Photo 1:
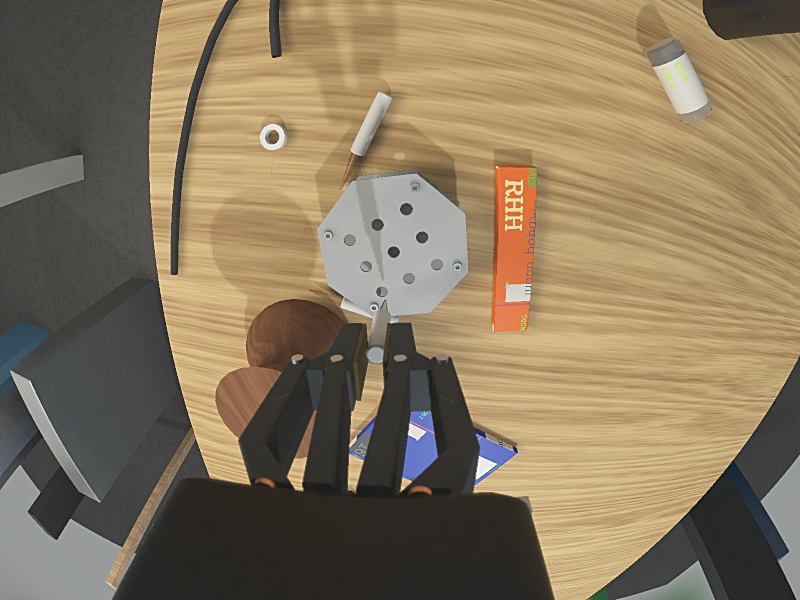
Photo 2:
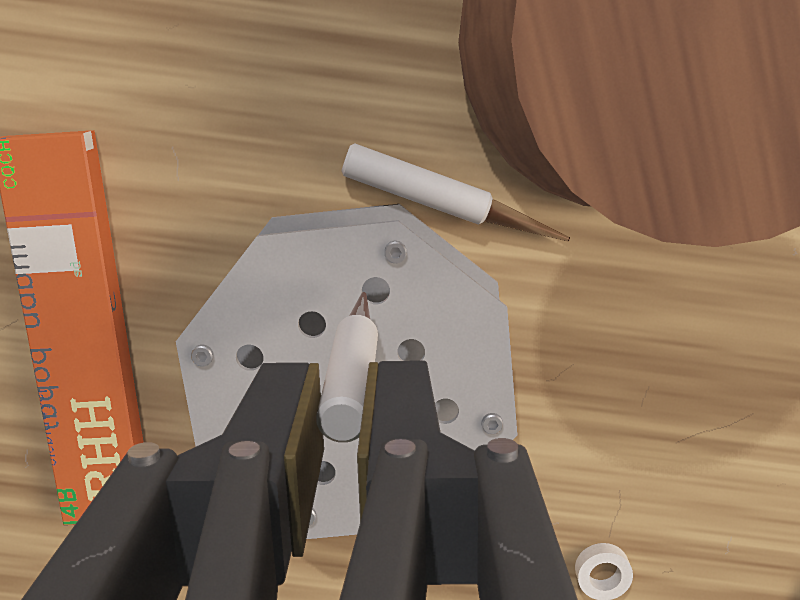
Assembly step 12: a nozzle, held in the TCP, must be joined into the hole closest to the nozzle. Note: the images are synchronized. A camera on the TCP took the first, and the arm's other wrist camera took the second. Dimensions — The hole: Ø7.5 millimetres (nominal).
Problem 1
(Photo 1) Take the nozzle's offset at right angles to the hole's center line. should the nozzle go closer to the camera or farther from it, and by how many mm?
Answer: closer to the camera, 1.0 mm

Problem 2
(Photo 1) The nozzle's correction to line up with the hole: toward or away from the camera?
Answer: Toward

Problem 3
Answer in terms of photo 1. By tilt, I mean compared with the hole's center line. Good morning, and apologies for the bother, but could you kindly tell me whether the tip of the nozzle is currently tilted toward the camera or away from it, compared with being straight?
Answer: Away

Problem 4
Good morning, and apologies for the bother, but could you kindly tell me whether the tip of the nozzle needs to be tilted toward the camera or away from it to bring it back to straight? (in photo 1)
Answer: Toward

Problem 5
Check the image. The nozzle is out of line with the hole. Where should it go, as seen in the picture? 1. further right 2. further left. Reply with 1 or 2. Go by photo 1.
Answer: 2

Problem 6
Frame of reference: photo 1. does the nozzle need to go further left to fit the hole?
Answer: yes
